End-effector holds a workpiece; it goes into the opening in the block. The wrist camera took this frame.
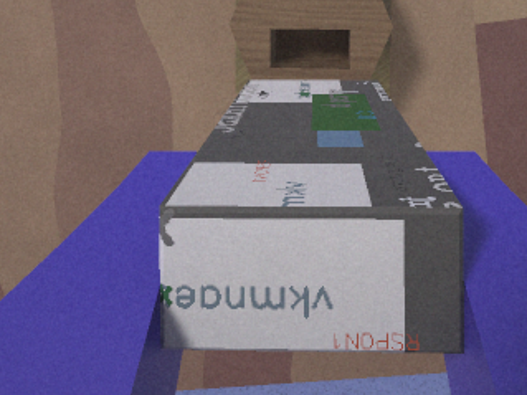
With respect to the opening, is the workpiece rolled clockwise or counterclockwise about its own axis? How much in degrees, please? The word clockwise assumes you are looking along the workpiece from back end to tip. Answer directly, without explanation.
Counterclockwise, 1°
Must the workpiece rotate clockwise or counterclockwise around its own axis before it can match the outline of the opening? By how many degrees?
Clockwise, 1°
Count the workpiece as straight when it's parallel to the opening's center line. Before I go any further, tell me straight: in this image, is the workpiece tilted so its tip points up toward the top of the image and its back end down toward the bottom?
No
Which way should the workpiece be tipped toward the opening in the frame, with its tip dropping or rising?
rising
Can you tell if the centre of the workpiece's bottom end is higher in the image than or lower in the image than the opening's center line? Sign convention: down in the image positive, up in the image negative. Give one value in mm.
-0.7
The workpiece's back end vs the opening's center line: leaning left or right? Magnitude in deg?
Right, 2°
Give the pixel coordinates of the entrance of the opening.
(310, 48)
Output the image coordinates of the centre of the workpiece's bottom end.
(313, 110)
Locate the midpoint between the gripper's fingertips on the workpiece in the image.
(310, 183)
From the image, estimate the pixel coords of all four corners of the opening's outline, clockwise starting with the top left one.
(270, 28), (350, 29), (350, 69), (270, 67)
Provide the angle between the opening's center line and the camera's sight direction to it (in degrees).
10°
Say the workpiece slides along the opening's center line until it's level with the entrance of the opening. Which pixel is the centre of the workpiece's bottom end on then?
(320, 47)
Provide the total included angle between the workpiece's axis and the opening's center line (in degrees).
4°
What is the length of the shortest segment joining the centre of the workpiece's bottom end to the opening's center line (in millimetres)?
3.9 mm
